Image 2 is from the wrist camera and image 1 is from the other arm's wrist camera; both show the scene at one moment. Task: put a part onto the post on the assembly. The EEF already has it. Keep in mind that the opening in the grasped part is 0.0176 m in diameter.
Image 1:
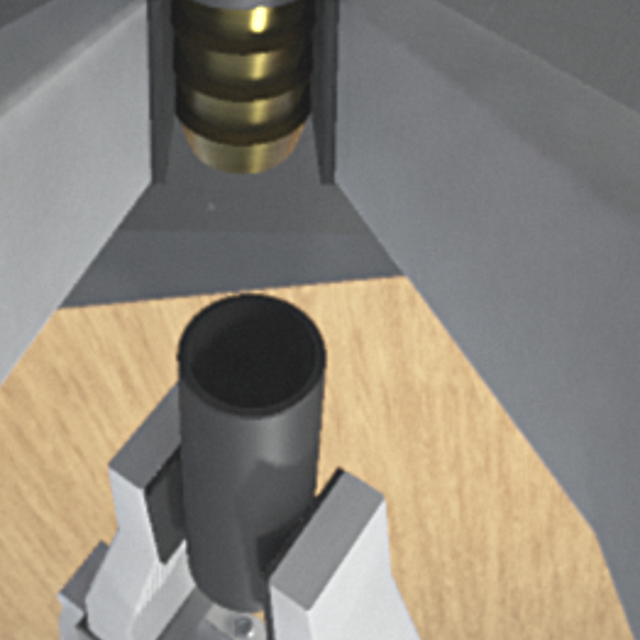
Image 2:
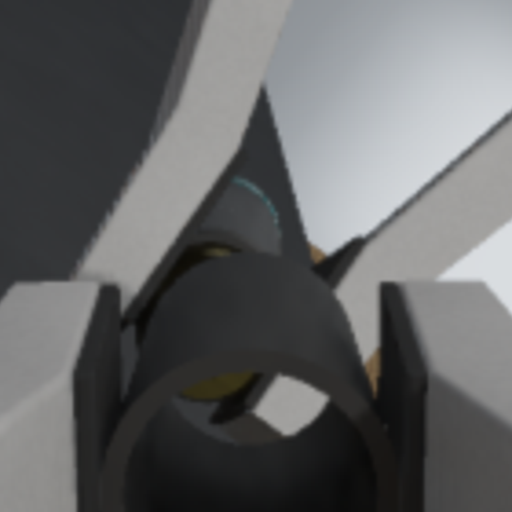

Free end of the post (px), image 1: [242, 134]
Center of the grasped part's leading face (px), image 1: [251, 352]
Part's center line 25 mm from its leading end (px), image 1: [250, 452]
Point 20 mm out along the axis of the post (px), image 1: [241, 241]
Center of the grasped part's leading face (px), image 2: [249, 357]
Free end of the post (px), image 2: [204, 342]
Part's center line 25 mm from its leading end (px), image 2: [249, 409]
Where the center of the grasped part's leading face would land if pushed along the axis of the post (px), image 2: [249, 303]
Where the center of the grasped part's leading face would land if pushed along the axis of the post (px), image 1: [254, 174]
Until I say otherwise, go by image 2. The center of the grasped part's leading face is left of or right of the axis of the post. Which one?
Right
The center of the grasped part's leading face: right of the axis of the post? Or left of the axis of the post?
Right
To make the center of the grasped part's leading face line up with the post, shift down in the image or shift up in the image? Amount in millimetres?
4.7 mm down
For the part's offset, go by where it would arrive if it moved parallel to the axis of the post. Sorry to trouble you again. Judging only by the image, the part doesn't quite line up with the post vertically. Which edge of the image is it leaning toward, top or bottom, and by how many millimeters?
Top, 4.7 mm
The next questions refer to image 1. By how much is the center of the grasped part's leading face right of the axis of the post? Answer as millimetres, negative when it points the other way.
1.5
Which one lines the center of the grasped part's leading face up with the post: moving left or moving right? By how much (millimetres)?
1.5 mm left
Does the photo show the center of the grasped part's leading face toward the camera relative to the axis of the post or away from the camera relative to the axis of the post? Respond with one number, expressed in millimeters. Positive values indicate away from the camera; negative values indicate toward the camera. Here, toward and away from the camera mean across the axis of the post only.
-6.8
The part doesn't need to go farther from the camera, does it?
Yes, it does.
